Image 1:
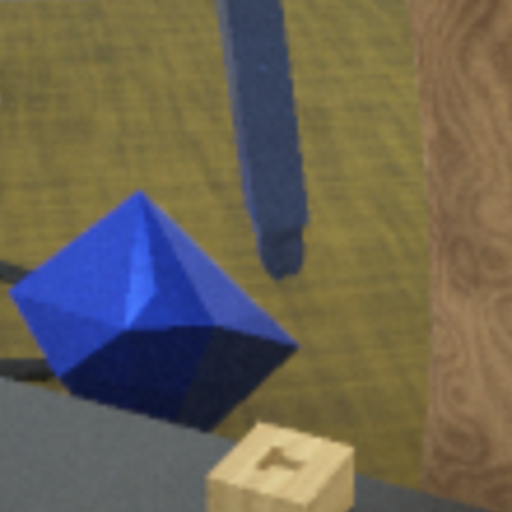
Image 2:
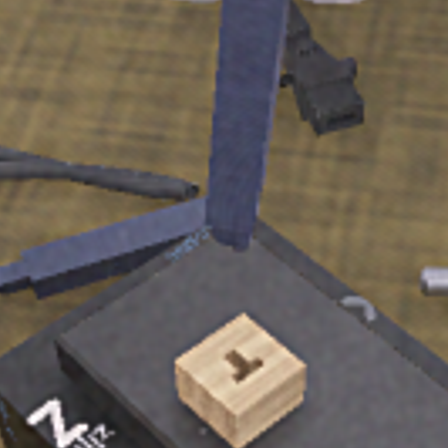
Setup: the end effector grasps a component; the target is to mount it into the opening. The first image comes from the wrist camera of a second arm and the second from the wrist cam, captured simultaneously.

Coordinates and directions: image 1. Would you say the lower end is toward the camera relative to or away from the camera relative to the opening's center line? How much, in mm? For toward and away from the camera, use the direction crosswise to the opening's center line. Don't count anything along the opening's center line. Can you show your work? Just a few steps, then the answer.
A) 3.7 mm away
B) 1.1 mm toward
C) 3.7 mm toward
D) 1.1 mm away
Image 1: lower end at (285, 275), opening at (282, 461)
Image 2: lower end at (230, 242), opening at (239, 363)
Let g be the gap along the axis, d the offset away from image 1's camera, and s the offset to the right in image 1
s ≈ 0.5 mm
In image 1 it looks 23.9 mm out along the axis: 0.83 g + 0.56 d = 23.9
In image 2 it looks 17.0 mm out along the axis: 0.63 g - 0.72 d + 0.29 s = 17.0
Solving: g = 28.0 mm, d = 1.1 mm
So: D
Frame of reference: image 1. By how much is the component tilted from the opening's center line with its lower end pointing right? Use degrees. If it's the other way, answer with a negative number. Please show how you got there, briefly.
Lower end at (285, 275)
30 mm back along its center line: (254, 49)
If it were straight, that would be at (284, 51)
The difference has a component of 29.9 px left
At about 8.38 px/mm, that's 29.9 / 8.38 = 3.6 mm
Its back end leans asin(3.6 / 30) = 7° that way, so its lower end points right
So: 7
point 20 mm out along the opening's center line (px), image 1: (281, 334)
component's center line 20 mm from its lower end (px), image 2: (242, 138)
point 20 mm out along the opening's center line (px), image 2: (237, 278)
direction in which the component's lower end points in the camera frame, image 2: [-0.09, 0.48, 0.87]
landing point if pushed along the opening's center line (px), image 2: (234, 367)
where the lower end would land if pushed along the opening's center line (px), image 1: (285, 457)
